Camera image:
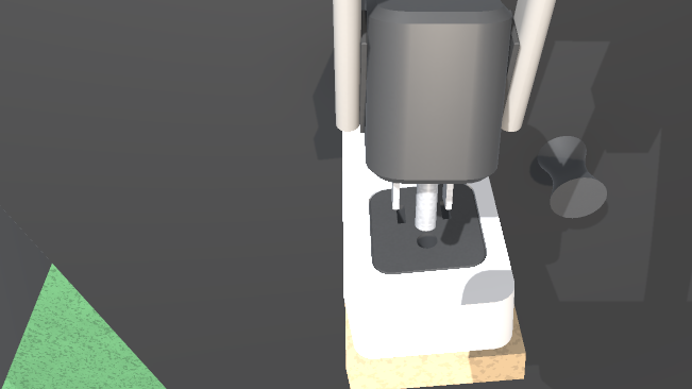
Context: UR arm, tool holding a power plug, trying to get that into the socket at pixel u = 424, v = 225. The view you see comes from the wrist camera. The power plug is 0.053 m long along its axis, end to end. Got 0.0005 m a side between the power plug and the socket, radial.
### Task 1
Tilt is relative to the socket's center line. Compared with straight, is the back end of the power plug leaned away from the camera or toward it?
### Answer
Away from the camera
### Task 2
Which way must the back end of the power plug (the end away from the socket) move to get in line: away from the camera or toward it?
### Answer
Toward it
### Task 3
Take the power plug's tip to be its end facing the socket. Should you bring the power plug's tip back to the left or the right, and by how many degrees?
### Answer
The right, 6°
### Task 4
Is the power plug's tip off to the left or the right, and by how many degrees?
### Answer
The left, 6°
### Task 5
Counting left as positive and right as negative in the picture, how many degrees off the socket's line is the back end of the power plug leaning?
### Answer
-6°
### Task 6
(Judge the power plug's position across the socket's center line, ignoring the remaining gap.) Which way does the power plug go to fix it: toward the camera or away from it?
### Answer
Away from the camera, 18.1 mm.
